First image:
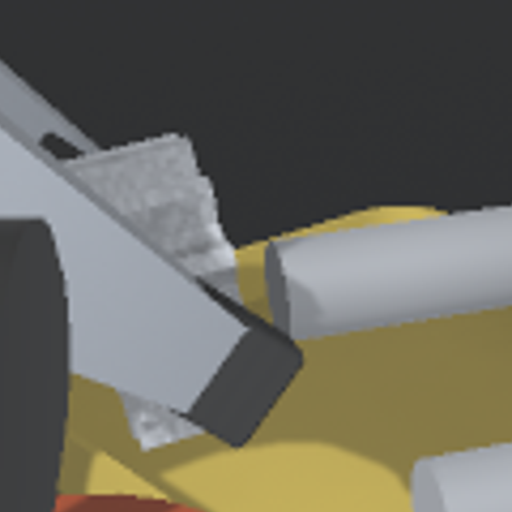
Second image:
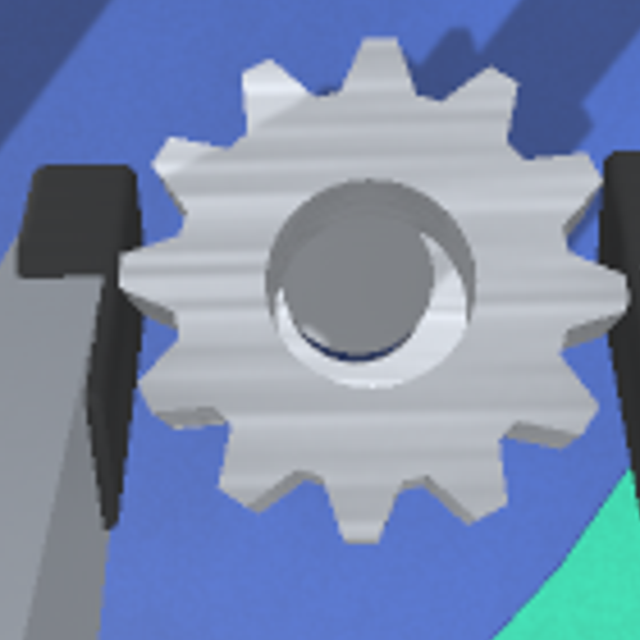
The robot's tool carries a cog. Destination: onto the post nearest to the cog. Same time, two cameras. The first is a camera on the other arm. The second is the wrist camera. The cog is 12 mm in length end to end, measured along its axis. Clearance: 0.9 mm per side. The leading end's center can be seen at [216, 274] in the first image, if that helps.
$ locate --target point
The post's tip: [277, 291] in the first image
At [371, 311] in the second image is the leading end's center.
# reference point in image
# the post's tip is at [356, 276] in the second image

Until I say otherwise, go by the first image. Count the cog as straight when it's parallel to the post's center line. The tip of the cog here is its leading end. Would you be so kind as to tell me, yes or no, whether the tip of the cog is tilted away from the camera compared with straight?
No

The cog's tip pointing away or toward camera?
toward

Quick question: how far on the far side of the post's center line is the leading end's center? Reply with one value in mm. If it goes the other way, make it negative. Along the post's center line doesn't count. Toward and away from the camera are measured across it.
-0.1

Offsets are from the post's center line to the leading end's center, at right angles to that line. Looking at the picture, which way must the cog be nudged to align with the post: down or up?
Down

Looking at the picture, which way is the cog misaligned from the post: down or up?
Up

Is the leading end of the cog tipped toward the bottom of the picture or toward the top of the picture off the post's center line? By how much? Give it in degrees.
up, 7°

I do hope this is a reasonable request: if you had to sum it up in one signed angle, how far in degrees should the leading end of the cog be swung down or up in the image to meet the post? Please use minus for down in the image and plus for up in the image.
-7°
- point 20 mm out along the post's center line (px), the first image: [75, 323]
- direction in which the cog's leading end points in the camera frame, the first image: [0.93, -0.27, 0.26]
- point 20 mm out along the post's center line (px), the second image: [357, 262]
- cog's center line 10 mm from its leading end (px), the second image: [370, 286]
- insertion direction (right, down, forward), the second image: [0.07, 0.09, 0.99]
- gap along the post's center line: 5.7 mm
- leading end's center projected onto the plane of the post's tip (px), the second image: [370, 313]
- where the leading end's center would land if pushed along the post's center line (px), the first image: [273, 266]

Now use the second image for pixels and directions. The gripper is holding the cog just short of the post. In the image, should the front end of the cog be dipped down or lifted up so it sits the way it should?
up
